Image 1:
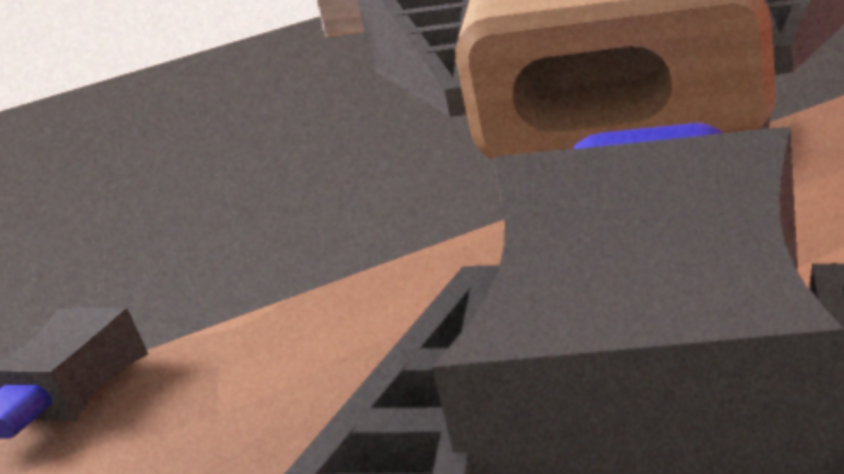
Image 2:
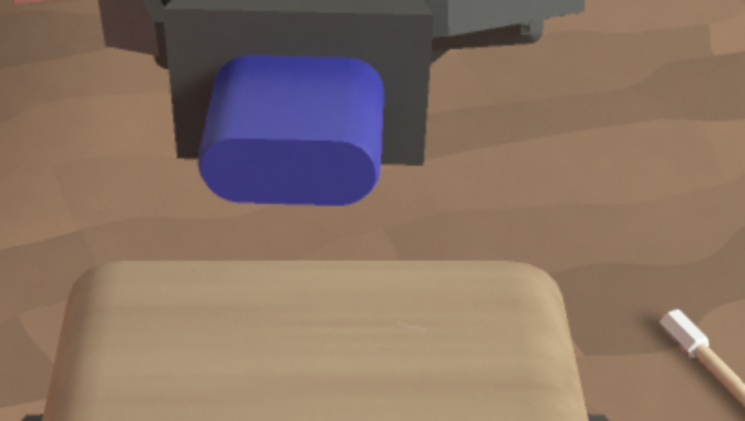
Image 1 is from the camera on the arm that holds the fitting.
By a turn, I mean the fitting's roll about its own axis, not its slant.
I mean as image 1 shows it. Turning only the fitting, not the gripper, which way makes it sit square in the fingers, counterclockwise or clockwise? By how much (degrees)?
clockwise, 6 degrees

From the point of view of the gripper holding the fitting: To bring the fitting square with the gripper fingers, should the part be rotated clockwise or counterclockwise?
clockwise

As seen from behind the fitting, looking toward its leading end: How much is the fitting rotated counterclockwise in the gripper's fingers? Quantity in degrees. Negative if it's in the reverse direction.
6
